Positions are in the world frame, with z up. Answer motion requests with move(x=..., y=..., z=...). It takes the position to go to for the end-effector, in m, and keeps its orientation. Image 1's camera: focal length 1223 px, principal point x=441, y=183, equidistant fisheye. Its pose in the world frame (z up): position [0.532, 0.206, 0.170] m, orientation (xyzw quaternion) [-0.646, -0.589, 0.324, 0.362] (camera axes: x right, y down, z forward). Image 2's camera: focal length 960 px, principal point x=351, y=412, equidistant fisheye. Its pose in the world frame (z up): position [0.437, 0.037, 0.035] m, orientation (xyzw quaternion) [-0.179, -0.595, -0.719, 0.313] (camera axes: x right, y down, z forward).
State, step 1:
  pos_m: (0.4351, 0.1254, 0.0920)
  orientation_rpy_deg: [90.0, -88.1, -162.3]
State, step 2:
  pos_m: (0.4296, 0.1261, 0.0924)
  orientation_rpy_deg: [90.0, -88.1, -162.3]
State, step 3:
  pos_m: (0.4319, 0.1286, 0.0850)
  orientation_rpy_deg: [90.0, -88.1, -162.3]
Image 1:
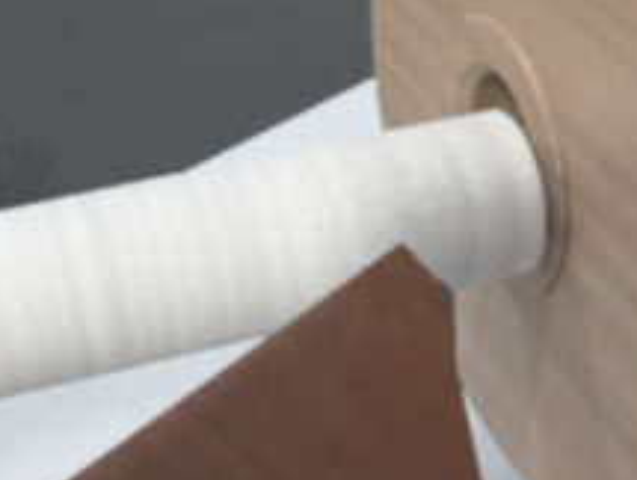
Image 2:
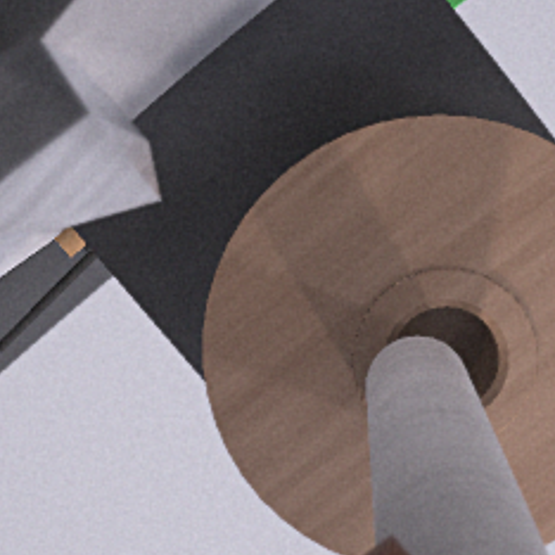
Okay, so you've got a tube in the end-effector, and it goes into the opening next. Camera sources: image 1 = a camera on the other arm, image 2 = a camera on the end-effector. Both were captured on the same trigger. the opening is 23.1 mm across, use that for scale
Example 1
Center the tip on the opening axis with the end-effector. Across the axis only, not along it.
move(x=0.4245, y=0.1262, z=0.0851)
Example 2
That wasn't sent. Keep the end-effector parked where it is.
move(x=0.4319, y=0.1286, z=0.0850)
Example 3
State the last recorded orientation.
[90.0, -88.1, -162.3]
